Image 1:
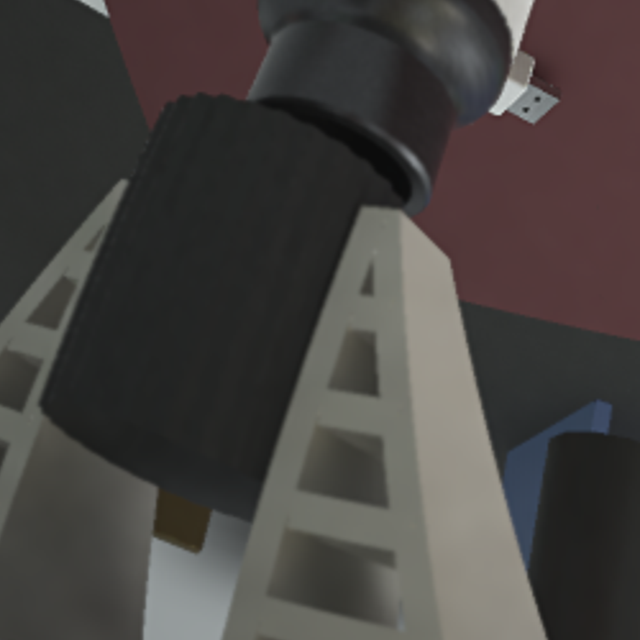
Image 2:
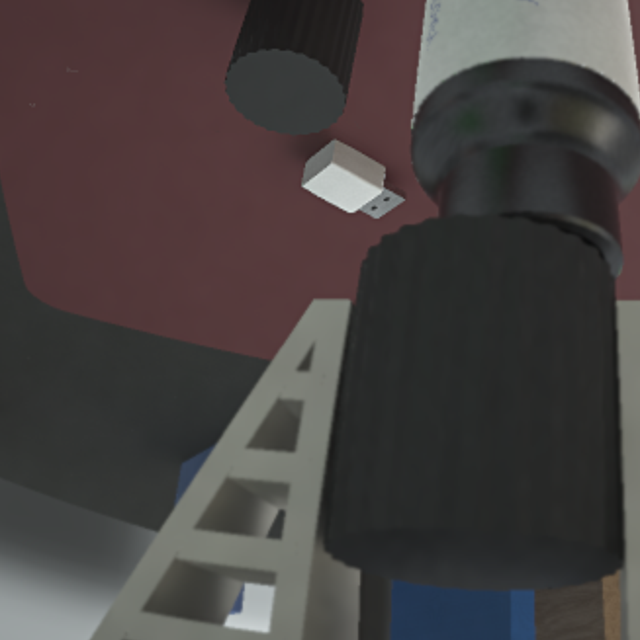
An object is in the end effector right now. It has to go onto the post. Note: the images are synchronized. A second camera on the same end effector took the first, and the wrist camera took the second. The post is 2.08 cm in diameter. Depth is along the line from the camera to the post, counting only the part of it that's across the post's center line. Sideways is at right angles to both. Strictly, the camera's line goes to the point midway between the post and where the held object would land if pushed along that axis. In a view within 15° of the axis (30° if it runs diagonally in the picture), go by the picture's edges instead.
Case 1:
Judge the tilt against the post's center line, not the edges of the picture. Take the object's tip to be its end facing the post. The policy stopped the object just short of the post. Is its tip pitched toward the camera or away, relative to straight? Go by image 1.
Its tip is pitched toward the camera.
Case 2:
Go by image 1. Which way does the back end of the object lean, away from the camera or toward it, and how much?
Away from the camera, 2 degrees.
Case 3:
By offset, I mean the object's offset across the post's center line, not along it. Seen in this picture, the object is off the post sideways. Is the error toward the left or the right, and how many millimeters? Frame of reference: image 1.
Toward the left, 4.1 mm
